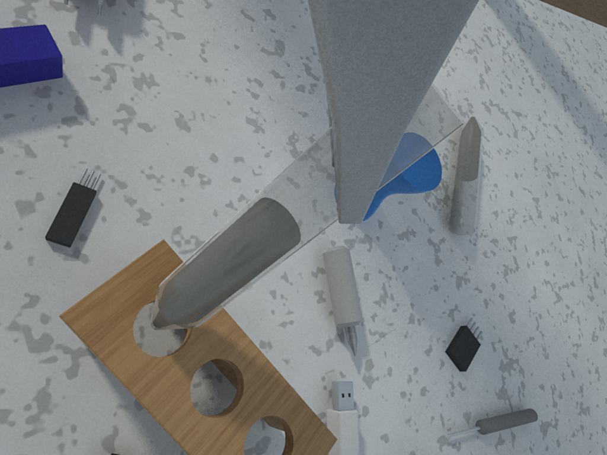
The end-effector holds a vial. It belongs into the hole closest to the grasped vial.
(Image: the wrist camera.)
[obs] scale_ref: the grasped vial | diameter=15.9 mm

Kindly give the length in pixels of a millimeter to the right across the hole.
3.5
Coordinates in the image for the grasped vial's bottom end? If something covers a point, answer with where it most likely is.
[156, 324]
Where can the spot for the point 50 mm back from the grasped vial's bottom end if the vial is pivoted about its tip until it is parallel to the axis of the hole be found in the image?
[203, 305]
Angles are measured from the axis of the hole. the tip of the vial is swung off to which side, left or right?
left
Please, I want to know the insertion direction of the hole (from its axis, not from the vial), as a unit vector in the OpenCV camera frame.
[-0.49, 0.27, 0.83]
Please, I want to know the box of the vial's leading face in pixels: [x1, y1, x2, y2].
[150, 317, 162, 330]
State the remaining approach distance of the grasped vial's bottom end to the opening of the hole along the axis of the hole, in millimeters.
Can't tell exactly from nearly end-on: probably 0 to 10 mm. A side view would help.
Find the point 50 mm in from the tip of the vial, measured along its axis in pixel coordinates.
[269, 229]
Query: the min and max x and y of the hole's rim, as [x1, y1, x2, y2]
[133, 298, 192, 356]
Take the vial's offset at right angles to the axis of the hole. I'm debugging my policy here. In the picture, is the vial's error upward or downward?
Upward
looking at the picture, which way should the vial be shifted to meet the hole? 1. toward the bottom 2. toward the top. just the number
1
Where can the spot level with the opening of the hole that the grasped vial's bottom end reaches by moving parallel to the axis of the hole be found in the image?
[155, 324]
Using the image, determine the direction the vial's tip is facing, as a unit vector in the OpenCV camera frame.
[-0.70, 0.55, 0.46]
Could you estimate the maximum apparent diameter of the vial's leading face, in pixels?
14 px
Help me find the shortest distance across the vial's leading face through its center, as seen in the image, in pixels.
12 px
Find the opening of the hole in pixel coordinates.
[163, 327]
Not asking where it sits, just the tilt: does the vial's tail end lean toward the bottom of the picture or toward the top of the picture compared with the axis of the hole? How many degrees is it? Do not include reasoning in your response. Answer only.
Up, 22 deg
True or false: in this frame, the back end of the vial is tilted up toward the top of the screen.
True
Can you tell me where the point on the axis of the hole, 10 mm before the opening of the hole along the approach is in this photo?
[170, 325]
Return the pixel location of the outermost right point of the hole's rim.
[192, 328]
